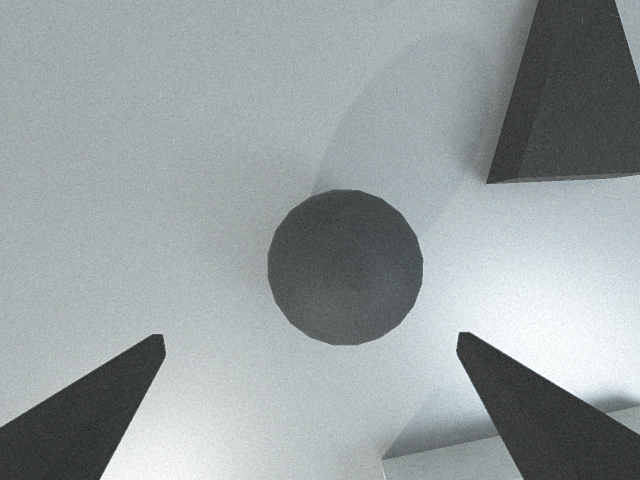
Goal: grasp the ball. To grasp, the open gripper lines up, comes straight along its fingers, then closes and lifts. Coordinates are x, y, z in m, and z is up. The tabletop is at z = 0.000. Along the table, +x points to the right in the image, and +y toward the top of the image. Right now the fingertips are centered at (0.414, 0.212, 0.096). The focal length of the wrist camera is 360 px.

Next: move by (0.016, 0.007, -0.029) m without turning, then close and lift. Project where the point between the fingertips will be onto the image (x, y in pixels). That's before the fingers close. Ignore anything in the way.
(352, 298)

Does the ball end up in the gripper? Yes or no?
No
